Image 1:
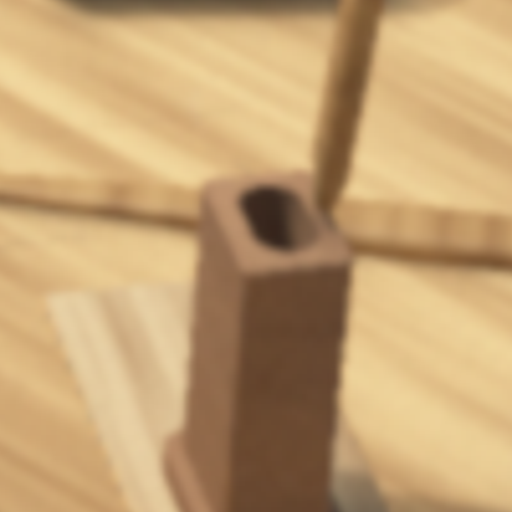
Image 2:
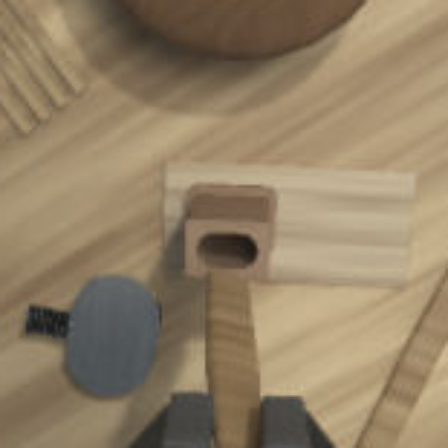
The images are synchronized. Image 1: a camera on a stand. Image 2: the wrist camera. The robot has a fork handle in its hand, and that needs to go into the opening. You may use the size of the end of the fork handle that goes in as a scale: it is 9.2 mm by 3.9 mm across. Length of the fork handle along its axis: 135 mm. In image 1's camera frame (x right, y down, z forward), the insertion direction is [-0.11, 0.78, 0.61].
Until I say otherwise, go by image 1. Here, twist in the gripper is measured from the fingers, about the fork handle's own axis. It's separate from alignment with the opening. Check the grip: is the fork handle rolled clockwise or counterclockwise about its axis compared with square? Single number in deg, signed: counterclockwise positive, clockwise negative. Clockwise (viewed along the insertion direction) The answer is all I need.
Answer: -14
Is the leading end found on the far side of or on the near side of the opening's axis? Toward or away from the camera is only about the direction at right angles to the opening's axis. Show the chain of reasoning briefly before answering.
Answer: Leading end at (323,199), opening at (278,218)
Gap along the axis ≈ 1.9 mm
Pushed straight in, it lands at (322,213)
Its miss has a component of 8.8 px to the far side
Scale that way ≈ 5.32 px/mm
Offset = 8.8 / 5.32 = 1.7 mm
Final answer: Far side
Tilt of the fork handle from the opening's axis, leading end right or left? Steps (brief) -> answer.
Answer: Leading end at (323,199)
20 mm back along its center line: (355,36)
If it were straight, that would be at (339,42)
The difference has a component of 15.9 px right
At about 9.54 px/mm, that's 15.9 / 9.54 = 1.7 mm
Its back end leans asin(1.7 / 20) = 5° that way, so its leading end points left
Final answer: Left
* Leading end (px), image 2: (226,275)
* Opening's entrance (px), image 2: (227,250)
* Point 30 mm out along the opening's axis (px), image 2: (223,283)
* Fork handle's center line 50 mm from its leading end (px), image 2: (232,375)
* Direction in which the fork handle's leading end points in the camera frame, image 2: [-0.04, -0.41, 0.91]
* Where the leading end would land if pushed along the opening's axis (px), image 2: (226,273)
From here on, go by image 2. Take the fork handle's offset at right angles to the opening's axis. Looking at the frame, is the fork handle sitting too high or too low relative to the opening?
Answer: Too low
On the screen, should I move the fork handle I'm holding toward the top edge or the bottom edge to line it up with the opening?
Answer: top
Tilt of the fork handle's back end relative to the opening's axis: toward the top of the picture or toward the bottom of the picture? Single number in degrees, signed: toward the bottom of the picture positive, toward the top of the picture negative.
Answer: +6
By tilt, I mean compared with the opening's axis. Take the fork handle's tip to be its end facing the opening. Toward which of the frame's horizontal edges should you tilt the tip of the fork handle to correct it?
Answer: Toward the bottom edge
